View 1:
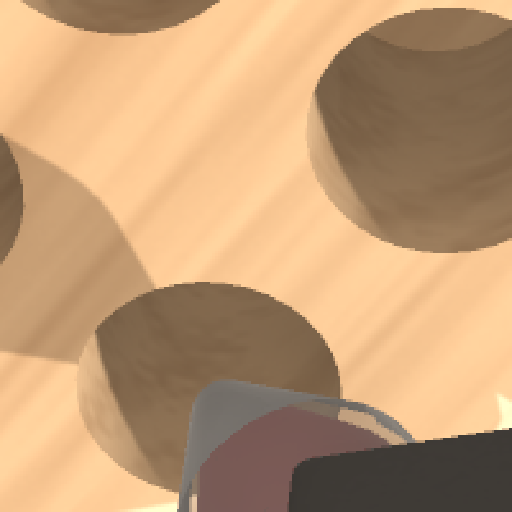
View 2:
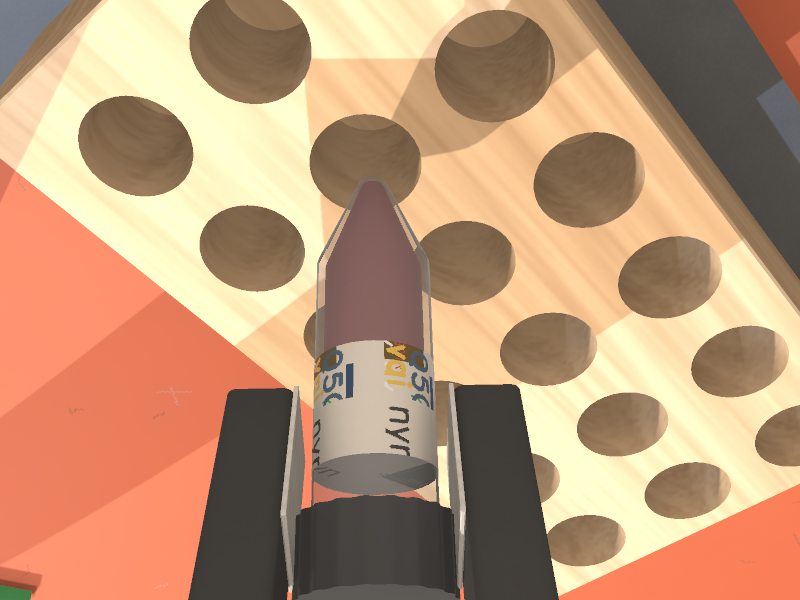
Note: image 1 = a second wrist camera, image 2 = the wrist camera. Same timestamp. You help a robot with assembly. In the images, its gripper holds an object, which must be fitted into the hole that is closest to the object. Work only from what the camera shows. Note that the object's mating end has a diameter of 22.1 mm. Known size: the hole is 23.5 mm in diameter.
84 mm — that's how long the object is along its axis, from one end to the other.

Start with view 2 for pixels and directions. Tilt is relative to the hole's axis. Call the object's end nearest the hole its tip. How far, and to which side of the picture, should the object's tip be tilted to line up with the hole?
2° to the right

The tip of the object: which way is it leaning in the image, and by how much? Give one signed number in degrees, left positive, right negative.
2°

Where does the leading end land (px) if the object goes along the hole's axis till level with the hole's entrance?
(373, 172)

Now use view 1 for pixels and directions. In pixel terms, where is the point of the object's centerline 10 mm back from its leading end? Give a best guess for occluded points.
(261, 462)

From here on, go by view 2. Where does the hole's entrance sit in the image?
(365, 165)

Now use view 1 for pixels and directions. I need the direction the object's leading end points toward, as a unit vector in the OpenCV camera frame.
[-0.44, -0.46, 0.77]

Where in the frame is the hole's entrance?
(209, 392)

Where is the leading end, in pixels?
(222, 407)

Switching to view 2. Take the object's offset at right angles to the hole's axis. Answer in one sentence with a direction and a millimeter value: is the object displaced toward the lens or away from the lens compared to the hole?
It is displaced 1.7 mm away from the lens.

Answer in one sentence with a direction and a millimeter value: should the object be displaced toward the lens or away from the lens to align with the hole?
It should be displaced 1.7 mm toward the lens.

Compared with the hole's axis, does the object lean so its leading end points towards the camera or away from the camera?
Towards

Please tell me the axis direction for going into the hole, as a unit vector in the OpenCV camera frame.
[0.00, -0.61, 0.79]

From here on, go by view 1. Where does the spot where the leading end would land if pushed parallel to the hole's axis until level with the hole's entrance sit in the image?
(224, 375)

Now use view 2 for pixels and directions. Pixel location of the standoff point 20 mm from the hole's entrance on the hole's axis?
(363, 217)

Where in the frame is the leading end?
(372, 184)

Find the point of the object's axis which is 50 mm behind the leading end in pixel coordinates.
(374, 409)

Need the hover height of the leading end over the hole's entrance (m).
0.0049 m

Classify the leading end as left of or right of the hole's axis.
Right

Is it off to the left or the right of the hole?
right

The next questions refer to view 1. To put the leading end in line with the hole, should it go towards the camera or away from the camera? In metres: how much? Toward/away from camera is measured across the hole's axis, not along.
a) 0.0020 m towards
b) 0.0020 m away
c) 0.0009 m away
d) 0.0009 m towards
b

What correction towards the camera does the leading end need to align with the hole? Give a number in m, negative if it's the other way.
-0.0020

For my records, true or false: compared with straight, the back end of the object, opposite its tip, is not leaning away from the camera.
True
